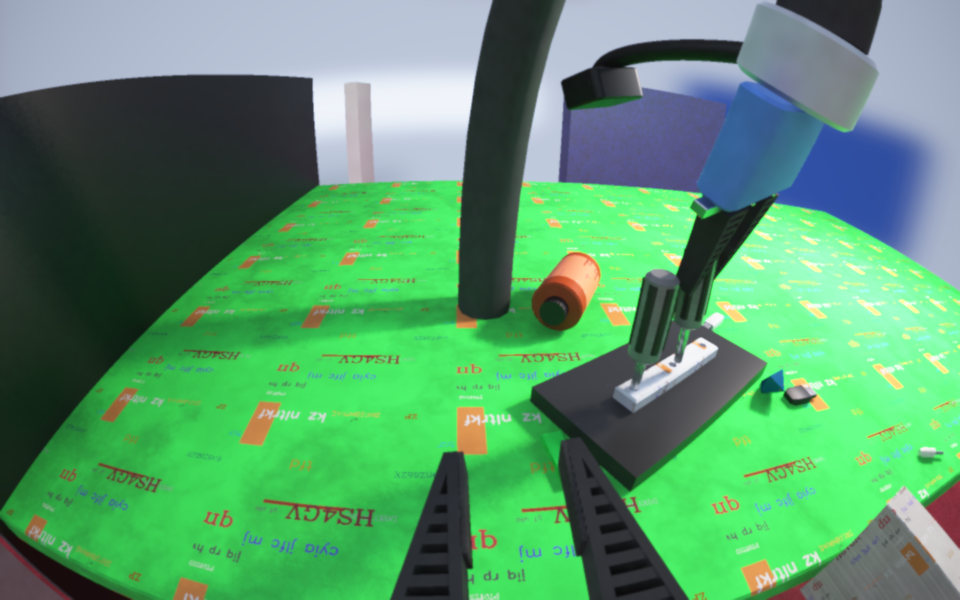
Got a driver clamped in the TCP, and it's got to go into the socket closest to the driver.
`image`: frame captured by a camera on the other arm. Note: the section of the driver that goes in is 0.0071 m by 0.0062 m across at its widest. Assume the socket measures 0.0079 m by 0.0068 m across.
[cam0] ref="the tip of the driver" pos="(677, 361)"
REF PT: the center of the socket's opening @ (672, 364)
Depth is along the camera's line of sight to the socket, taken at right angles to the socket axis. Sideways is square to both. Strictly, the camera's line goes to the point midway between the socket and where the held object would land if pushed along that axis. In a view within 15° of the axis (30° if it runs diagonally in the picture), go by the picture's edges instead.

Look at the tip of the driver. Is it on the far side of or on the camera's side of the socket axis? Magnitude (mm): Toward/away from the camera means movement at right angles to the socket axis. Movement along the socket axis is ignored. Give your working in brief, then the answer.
Tip at (677, 361), socket at (672, 364)
Gap along the axis ≈ 6.7 mm
Pushed straight in, it lands at (675, 368)
Its miss has a component of 2.8 px towards the camera
Scale that way ≈ 0.69 px/mm
Offset = 2.8 / 0.69 = 4.1 mm
Final answer: camera's side, 4.1 mm
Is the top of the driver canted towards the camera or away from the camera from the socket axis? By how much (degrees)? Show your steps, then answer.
If it were straight, the driver would be seen about 58° from end-on
It's seen about 53° from end-on
Its top leans 58 - 53 = 5° towards the camera, so its tip points away from the camera
Final answer: towards, 5°
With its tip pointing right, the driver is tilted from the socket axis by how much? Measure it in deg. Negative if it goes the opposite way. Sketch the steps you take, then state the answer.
Tip at (677, 361)
50 mm back along its center line: (690, 306)
If it were straight, that would be at (694, 304)
The difference has a component of 3.0 px left
At about 1.35 px/mm, that's 3.0 / 1.35 = 2.2 mm
Its top leans asin(2.2 / 50) = 3° that way, so its tip points right
Final answer: 3
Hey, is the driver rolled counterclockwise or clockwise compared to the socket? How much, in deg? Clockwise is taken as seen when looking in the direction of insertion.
Unclear from this view: somewhere between 37° clockwise and 11° counterclockwise. I'd look again from closer, or from another side.
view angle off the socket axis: 57°
